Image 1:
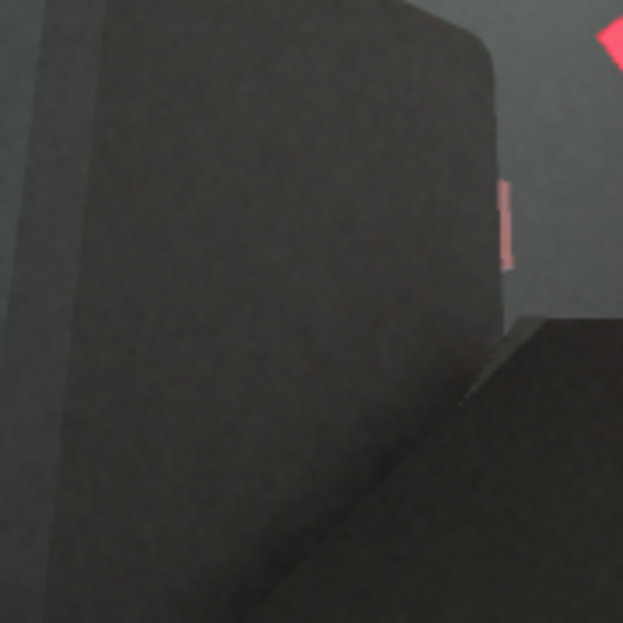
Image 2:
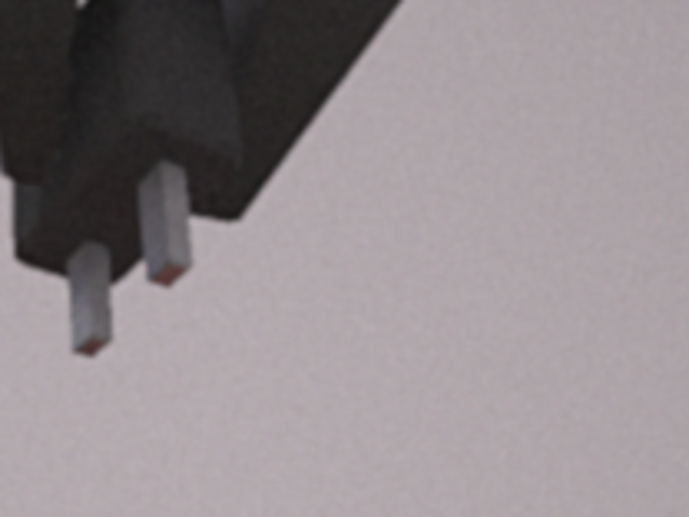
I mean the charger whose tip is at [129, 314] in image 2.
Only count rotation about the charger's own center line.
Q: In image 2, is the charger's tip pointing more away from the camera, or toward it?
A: Toward
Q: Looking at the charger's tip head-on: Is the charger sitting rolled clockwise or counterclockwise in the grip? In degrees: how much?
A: 14° clockwise
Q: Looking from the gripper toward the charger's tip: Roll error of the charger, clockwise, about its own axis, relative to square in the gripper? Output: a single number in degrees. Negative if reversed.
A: -14
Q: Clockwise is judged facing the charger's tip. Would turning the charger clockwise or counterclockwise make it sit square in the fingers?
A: Counterclockwise
